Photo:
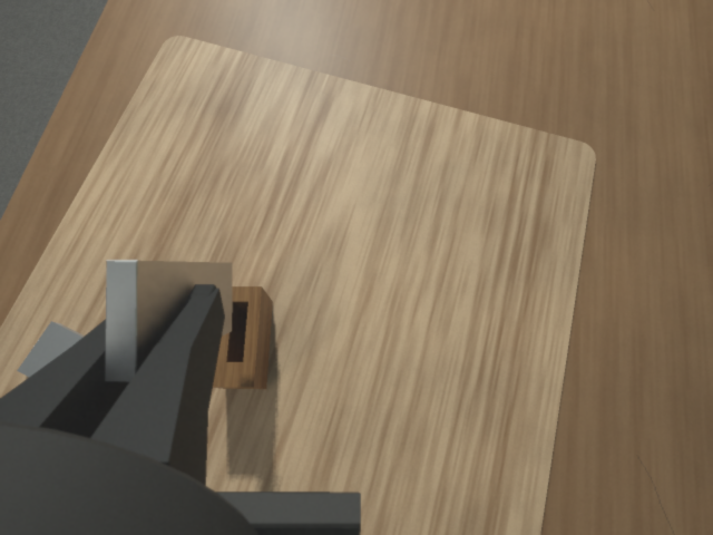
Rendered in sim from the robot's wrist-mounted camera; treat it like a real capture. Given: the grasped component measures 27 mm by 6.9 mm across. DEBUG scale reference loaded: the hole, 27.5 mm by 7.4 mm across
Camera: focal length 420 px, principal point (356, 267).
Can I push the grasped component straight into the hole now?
Not yet. Tilt the grasped component's back end 18 degrees toward the top of the picture, pivoting on its tip. Shift the grasped component 0.6 mm to the left and 9.1 mm toward the bottom of the picture. Then slide it straight in.

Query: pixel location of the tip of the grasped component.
(223, 296)

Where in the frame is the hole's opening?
(237, 331)

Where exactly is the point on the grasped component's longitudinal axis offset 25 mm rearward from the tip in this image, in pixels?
(200, 302)

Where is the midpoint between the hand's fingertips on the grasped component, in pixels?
(186, 300)

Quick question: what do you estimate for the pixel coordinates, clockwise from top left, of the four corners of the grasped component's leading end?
(215, 262), (232, 262), (231, 331), (214, 330)

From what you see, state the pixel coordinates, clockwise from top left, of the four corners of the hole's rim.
(232, 301), (248, 301), (243, 362), (226, 362)

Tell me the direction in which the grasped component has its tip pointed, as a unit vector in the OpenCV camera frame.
[-0.01, 0.00, 1.00]

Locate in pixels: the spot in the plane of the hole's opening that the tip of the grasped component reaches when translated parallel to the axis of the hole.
(240, 311)
